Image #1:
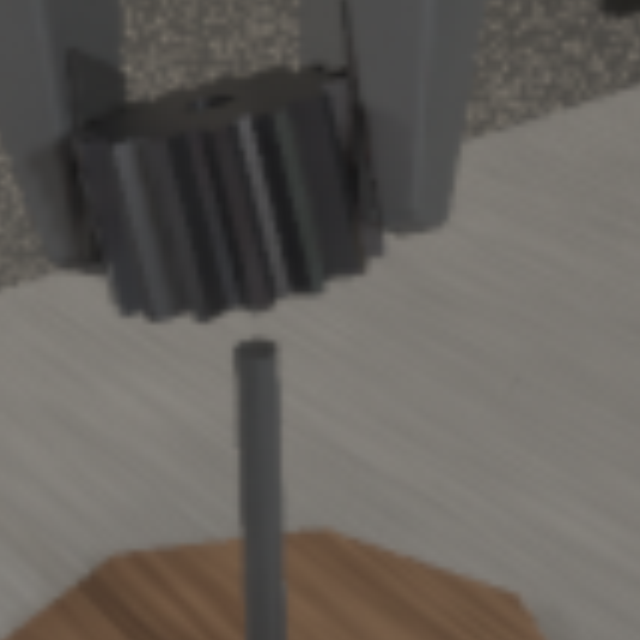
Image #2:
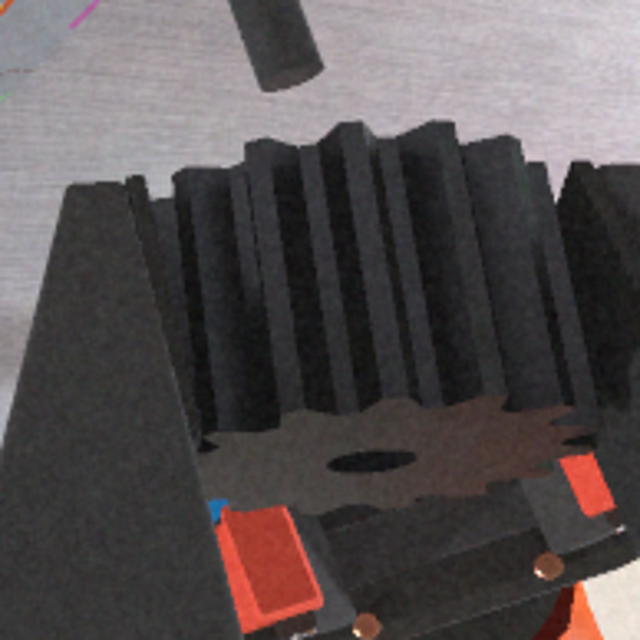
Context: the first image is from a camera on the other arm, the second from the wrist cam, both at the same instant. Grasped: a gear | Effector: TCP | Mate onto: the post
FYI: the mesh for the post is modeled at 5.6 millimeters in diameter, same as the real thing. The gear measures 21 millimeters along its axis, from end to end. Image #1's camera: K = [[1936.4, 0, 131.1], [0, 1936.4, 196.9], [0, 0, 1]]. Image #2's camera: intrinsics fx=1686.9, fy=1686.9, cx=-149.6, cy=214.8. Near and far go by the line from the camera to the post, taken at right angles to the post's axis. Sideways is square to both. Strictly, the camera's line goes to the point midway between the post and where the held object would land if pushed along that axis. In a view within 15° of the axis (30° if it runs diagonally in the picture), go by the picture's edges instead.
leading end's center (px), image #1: [249, 273]
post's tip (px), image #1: [256, 349]
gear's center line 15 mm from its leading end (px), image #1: [221, 155]
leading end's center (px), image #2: [332, 211]
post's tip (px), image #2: [292, 77]
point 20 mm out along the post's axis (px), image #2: [374, 299]
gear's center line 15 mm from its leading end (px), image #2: [359, 382]
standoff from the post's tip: 11.5 mm
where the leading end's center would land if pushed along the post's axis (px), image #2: [286, 87]
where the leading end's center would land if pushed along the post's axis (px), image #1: [252, 357]

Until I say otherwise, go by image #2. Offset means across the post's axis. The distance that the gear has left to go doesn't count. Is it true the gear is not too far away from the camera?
No

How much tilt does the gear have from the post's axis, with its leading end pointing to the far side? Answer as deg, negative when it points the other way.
10

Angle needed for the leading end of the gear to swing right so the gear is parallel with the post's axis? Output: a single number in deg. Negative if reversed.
-10

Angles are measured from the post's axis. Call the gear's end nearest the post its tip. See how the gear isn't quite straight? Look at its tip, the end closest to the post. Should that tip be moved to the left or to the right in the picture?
Left

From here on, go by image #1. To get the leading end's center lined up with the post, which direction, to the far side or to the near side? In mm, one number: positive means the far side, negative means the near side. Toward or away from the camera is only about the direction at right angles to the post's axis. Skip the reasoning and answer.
2.2
